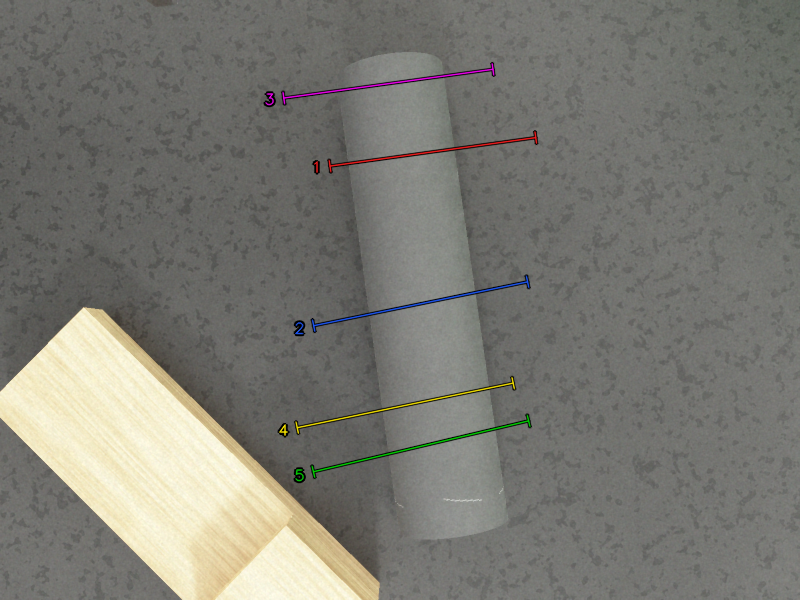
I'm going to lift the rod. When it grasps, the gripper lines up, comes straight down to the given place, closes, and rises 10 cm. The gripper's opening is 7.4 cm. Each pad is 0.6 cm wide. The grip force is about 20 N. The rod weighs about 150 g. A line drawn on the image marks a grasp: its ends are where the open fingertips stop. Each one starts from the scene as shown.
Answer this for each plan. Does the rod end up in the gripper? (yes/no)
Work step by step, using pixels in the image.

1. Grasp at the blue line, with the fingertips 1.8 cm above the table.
Open fingertips: [313, 325] and [527, 281]
Way in: clear.
The fingers overlap it by 1.8 cm from their tips.
Width at the pads: 3.6 cm
Once gripped, the pads press on it head-on.
Weight: about 150 g
Center of mass: [421, 294], 0.4 cm horizontally from the middle of where it's gripped
The pads can hold that.
Answer: yes

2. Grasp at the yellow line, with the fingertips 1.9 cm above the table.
Open fingertips: [297, 427] and [513, 383]
Way in: clear.
The fingers overlap it by 1.8 cm from their tips.
Width at the pads: 3.6 cm
Once gripped, the pads press on it about 10° from head-on.
Weight: about 150 g
Center of mass: [421, 294], 3.6 cm horizontally from the middle of where it's gripped
The pads can hold that.
Answer: yes
